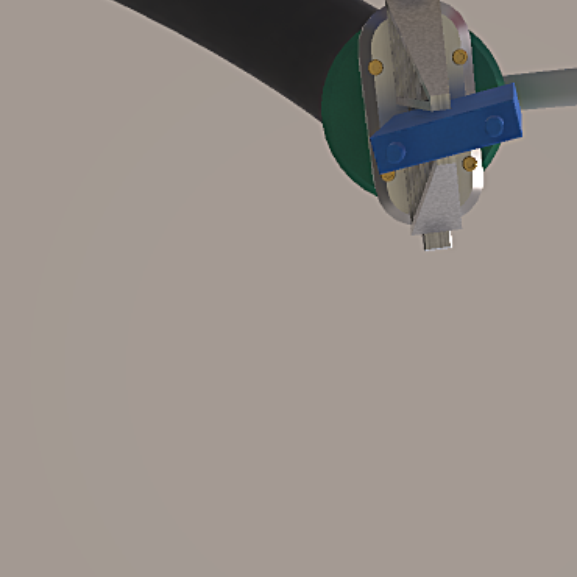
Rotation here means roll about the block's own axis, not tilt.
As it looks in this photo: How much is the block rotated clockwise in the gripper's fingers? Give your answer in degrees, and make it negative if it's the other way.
-9
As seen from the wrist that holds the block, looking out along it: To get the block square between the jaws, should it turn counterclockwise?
Yes
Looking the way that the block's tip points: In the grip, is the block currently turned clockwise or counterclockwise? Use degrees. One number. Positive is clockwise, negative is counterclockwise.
+9
